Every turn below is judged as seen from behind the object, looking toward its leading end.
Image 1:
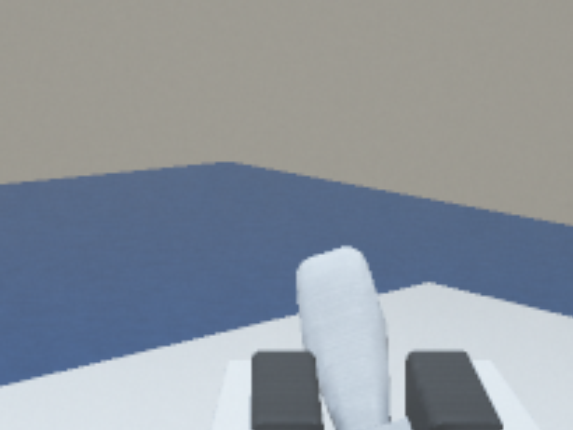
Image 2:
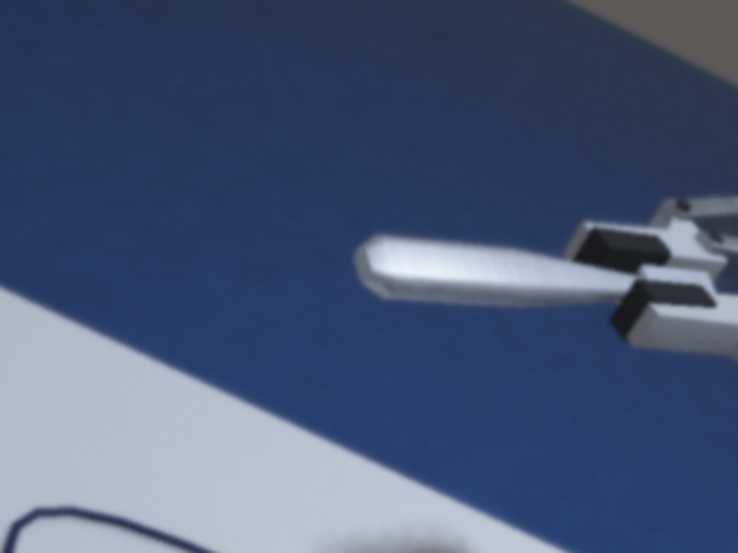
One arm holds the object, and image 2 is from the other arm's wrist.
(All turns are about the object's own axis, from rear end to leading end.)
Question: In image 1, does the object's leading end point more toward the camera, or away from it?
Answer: Away
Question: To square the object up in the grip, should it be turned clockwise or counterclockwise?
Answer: Clockwise
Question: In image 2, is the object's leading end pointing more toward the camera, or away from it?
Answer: Toward
